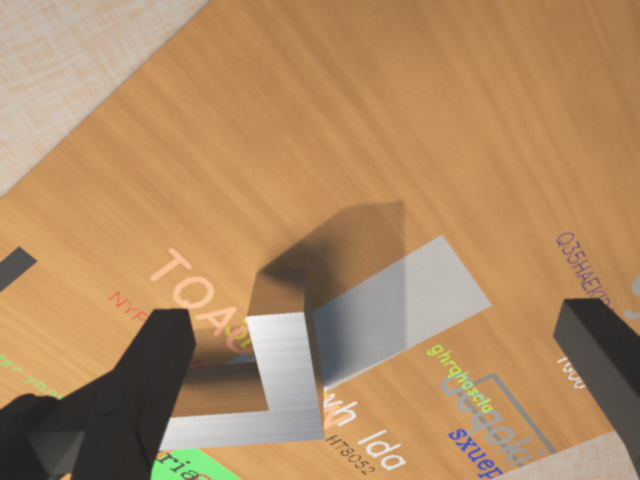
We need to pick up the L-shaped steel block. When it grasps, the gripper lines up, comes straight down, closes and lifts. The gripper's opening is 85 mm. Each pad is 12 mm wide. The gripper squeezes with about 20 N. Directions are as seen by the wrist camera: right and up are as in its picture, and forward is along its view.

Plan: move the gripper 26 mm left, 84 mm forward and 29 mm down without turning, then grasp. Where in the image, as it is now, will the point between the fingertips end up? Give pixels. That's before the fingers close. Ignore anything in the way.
(287, 355)

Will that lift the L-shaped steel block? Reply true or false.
true
